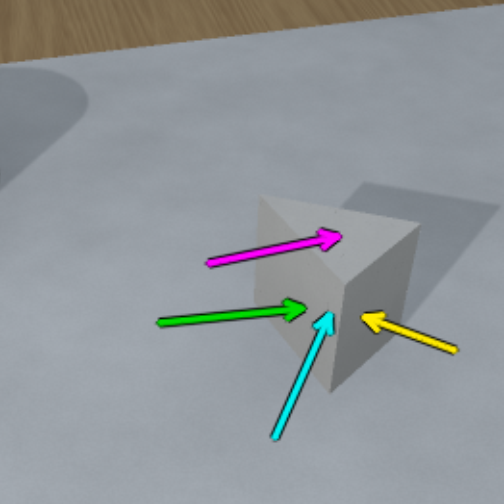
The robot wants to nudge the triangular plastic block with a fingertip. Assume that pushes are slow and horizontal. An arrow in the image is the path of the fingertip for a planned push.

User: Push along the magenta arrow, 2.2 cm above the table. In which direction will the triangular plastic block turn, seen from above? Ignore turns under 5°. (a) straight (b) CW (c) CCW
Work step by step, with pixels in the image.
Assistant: The push goes from (209, 263) to (337, 236).
In the image, it goes mostly right.
The center of mass is at (332, 289). Projected to the push's height, it's at (334, 277).
The push's line passes above the center of mass.
Pushing right, above the center of mass, turns it clockwise.
Answer: b
